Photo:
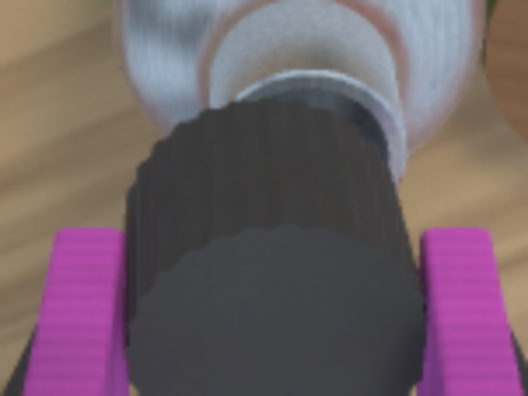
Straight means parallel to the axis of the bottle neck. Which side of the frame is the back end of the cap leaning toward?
Right

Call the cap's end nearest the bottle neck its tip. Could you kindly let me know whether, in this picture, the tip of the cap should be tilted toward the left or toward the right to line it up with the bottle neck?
The tip should be tilted toward the right.

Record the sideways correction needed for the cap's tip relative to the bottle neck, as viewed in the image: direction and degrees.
Right, 3°

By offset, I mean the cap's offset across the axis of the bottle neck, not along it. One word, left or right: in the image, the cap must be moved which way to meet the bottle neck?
right

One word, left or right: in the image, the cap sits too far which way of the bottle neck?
left

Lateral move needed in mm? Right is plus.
5 mm

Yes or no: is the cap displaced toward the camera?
Yes

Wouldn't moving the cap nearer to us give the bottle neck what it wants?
No

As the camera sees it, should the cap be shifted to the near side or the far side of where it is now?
the far side
